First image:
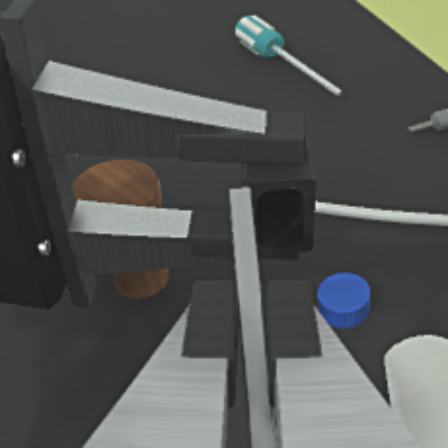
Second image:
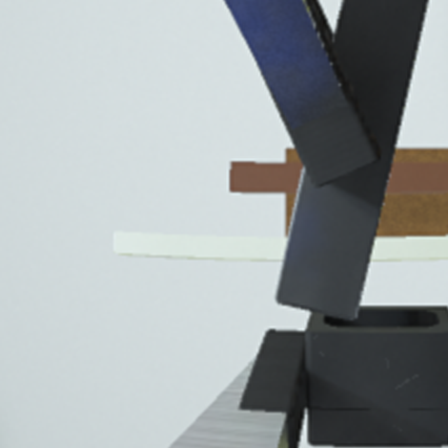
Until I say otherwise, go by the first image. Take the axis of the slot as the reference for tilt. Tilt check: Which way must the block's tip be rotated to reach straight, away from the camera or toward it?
The tip must be rotated 12.1° away from the camera.
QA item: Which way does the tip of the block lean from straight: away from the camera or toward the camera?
The tip leans 12.1° toward the camera.
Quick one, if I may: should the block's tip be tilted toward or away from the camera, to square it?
Away
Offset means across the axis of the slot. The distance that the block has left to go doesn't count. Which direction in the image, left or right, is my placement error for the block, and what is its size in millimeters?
Left, 9.4 mm
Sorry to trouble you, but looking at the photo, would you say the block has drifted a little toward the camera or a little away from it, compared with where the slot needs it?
toward
